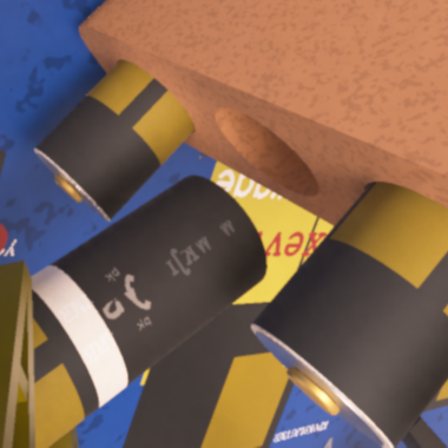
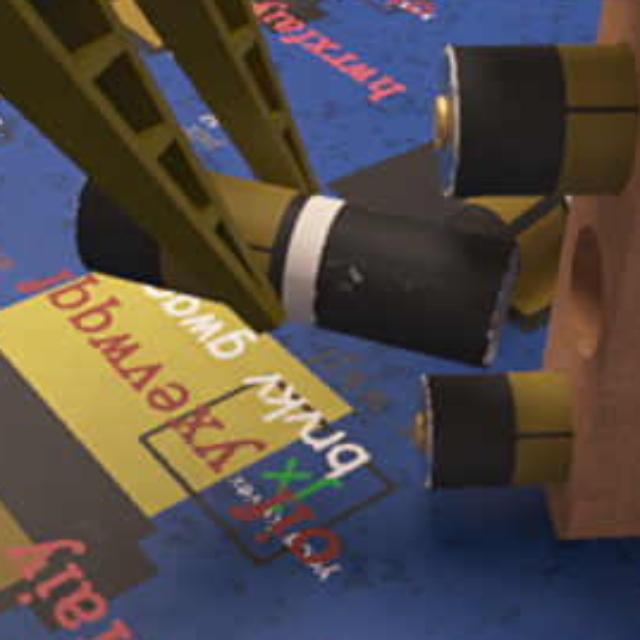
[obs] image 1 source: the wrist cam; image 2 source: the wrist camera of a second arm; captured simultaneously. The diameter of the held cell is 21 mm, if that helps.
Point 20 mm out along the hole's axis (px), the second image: (465, 295)
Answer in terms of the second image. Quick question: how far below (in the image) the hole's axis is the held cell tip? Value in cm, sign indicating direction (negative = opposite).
0.20
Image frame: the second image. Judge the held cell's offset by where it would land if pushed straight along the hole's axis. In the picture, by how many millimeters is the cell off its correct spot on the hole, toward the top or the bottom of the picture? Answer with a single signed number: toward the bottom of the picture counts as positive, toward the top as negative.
+2.0 mm
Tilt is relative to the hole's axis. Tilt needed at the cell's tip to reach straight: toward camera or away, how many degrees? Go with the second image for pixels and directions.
Away, 16°
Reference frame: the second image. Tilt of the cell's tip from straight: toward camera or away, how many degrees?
Toward, 16°
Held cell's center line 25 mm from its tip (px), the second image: (355, 271)
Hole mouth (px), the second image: (585, 292)
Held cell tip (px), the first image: (221, 228)
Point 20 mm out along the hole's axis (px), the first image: (186, 239)
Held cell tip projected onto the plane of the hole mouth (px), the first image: (275, 167)
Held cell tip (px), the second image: (503, 306)
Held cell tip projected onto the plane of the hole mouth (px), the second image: (591, 304)
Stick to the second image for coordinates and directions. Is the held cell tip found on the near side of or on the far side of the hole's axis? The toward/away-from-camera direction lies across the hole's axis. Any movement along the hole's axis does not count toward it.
Near side
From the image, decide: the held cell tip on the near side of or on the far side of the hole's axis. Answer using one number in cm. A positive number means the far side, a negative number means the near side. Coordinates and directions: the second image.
-0.36
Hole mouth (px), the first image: (264, 152)
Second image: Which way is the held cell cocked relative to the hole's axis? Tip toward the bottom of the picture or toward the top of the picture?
Down
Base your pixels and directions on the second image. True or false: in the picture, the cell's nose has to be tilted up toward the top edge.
True
